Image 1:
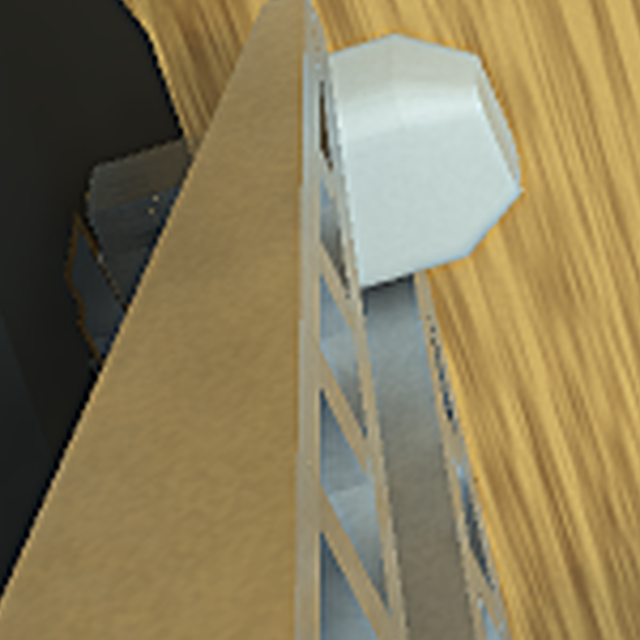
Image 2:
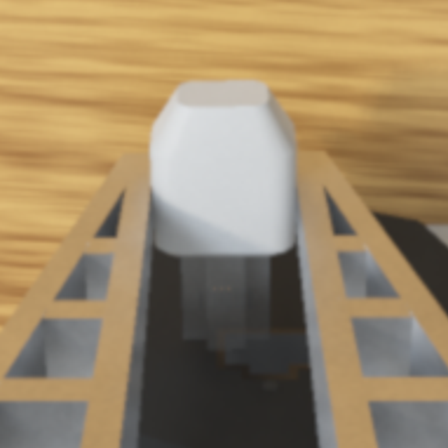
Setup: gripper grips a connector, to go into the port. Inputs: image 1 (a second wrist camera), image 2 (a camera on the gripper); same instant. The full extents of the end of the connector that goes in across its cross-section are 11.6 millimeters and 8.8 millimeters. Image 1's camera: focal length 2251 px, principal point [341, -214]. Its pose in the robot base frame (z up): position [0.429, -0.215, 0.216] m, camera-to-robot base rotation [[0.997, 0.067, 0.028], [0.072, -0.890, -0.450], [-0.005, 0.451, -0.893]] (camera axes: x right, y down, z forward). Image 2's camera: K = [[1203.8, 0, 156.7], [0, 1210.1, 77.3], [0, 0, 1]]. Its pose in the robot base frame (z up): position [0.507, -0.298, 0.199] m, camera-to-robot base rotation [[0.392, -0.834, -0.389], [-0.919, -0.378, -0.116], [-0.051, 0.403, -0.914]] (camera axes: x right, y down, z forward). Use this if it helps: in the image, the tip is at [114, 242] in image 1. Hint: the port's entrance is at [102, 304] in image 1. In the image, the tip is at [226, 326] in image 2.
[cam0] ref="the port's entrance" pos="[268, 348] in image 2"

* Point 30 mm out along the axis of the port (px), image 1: [424, 205]
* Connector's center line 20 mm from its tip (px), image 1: [330, 175]
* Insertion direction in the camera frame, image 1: [-0.93, 0.32, 0.17]
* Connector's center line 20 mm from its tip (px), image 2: [224, 198]
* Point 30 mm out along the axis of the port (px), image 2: [268, 154]
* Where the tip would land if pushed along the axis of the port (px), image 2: [226, 348]
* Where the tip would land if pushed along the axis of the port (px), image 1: [76, 254]
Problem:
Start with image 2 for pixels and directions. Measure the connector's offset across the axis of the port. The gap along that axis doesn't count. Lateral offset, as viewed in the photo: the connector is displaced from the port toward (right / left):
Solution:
Left
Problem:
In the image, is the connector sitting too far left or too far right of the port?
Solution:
Left
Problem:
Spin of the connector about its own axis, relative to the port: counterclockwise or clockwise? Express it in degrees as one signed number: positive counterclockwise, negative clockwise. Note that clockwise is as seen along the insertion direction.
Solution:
0
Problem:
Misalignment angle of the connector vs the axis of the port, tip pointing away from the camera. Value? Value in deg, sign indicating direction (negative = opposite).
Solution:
0
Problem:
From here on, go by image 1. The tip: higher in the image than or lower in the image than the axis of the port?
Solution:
Higher
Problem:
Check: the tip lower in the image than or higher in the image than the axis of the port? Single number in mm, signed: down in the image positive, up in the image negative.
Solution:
-4.7
